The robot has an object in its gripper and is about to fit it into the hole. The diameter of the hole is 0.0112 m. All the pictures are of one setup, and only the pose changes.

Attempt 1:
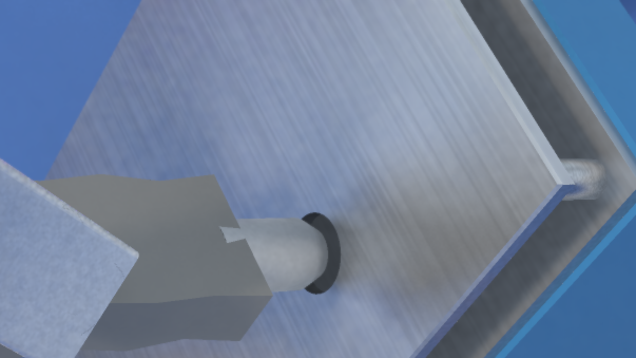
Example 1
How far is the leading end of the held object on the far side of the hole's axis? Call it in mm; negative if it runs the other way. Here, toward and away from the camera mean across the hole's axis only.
0

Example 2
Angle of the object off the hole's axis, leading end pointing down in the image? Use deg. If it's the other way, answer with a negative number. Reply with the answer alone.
0.0

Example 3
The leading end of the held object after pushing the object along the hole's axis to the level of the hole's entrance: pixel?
(315, 253)

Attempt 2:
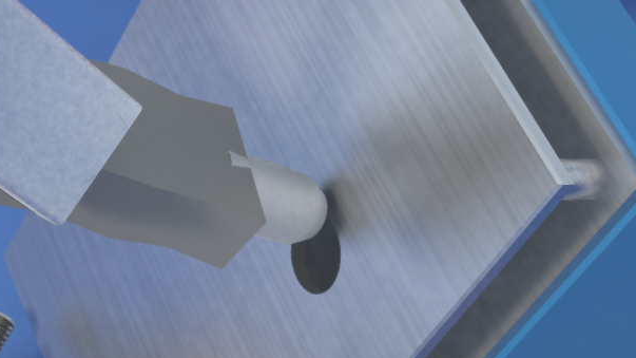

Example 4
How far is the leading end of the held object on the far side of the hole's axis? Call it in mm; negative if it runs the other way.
-1

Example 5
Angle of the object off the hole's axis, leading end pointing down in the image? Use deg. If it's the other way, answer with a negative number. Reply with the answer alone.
15.4

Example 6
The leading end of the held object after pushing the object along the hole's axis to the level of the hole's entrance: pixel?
(320, 214)

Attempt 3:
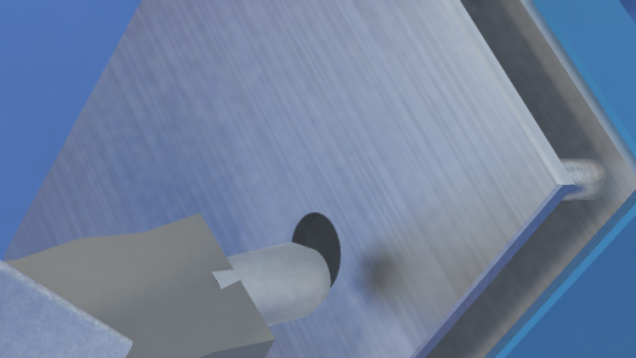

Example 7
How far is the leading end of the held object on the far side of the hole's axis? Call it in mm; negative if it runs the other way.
-7

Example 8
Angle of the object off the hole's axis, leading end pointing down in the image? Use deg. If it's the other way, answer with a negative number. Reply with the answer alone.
-9.5

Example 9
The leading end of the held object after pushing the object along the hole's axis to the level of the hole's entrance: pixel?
(346, 273)

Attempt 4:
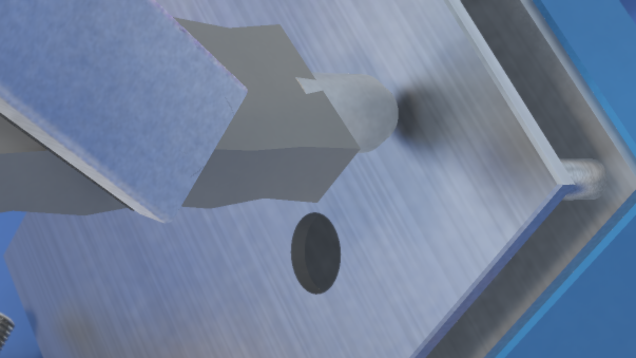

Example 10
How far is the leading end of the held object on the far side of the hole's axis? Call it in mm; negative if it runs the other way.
-16

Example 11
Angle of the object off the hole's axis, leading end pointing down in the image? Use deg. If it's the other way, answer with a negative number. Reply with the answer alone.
-1.6

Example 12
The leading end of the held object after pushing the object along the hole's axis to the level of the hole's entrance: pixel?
(391, 114)

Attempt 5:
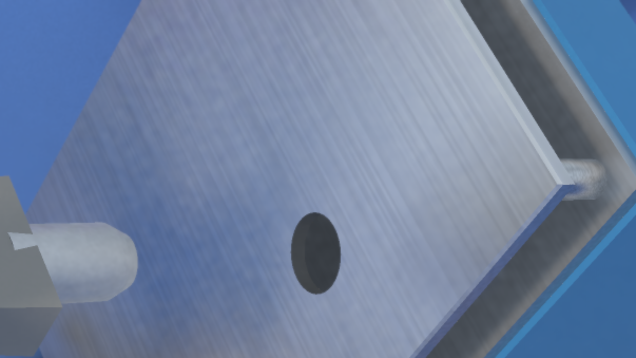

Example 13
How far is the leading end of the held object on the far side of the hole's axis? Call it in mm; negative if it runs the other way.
4

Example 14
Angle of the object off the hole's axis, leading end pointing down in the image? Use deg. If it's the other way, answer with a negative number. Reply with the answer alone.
0.0

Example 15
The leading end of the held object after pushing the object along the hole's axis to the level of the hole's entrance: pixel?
(296, 253)

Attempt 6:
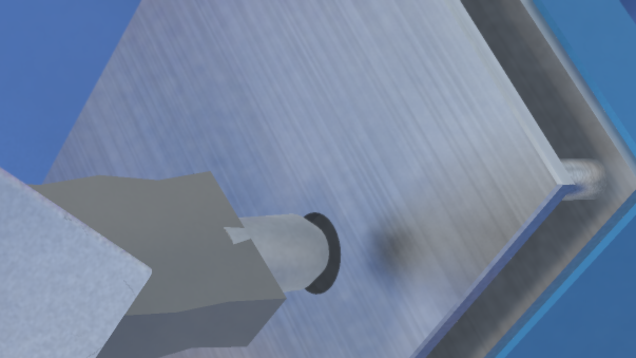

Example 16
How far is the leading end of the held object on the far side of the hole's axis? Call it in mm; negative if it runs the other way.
-7

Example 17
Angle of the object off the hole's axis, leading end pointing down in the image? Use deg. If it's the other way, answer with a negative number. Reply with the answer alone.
-2.3

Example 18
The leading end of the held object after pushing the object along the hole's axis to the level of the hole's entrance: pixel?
(349, 249)

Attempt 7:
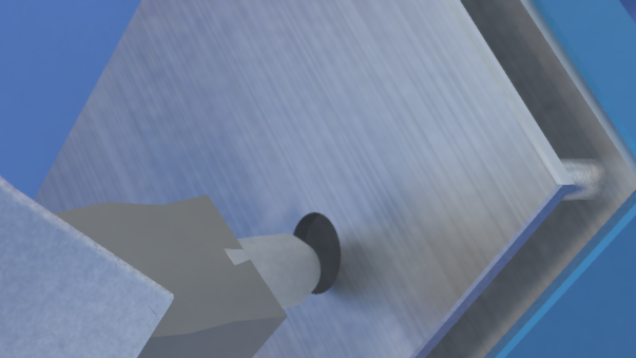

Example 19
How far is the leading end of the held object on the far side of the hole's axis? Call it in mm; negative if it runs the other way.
0

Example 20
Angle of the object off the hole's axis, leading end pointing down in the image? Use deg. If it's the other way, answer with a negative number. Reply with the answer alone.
-3.4

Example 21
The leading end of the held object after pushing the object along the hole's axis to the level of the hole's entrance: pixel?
(317, 267)

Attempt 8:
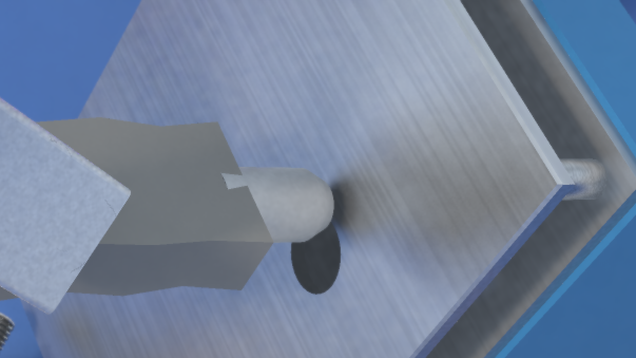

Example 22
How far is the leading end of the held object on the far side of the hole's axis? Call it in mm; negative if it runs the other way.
-3

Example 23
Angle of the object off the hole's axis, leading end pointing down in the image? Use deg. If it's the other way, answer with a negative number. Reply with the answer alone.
0.5

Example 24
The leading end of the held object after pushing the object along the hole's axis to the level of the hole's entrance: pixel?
(329, 204)
